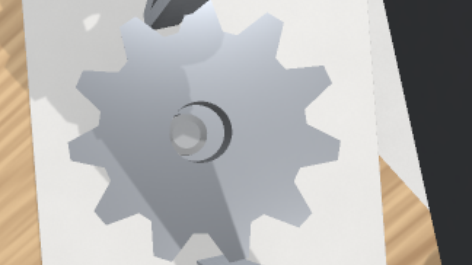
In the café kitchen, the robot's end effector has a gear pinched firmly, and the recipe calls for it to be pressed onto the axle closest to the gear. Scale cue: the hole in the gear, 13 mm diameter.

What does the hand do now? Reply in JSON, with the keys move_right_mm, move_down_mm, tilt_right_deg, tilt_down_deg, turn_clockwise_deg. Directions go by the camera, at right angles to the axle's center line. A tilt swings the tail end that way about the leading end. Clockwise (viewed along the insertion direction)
{"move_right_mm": 0.0, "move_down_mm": 0.0, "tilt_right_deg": 0, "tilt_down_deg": 0, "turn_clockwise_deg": 0}
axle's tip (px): (186, 134)
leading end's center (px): (195, 133)
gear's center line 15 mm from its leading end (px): (200, 132)
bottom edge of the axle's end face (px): (186, 148)
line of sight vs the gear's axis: 4°
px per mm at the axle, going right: 3.6
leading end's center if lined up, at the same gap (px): (195, 133)
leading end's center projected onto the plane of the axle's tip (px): (186, 134)
